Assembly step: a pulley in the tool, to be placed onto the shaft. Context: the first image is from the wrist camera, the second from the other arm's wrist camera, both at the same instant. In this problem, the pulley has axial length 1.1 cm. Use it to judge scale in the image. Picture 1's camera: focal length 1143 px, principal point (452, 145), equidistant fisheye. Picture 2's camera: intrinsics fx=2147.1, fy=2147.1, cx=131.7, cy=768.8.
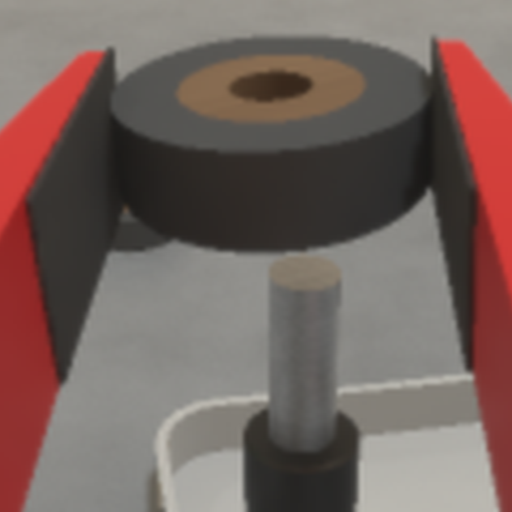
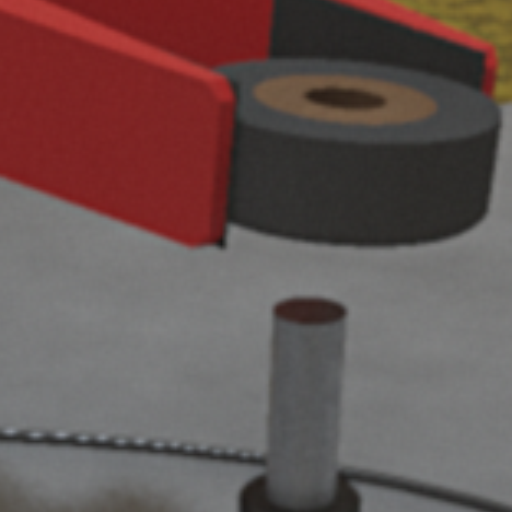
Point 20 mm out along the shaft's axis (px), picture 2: (319, 136)
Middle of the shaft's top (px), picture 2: (309, 310)
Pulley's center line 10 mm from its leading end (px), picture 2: (343, 109)
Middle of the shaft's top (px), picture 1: (305, 272)
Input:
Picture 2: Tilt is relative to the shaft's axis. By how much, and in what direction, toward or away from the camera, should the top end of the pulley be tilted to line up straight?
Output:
3° toward the camera
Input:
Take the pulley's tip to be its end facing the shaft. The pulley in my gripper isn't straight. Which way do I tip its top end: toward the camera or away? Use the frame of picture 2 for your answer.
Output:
Toward the camera.
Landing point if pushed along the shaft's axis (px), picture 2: (327, 301)
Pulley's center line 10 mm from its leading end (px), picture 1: (271, 96)
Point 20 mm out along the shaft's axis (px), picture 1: (310, 111)
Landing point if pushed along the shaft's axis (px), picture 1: (274, 275)
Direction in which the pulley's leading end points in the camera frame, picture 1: [-0.01, 0.92, 0.40]
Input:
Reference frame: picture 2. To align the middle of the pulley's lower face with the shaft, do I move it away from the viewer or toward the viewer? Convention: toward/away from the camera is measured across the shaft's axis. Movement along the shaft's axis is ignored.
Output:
Toward
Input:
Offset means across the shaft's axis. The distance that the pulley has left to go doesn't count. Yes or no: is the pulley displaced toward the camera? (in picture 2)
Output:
No
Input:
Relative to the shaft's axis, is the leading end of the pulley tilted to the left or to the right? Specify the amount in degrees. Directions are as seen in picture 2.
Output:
3° left
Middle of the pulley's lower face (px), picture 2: (333, 200)
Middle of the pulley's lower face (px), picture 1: (276, 181)
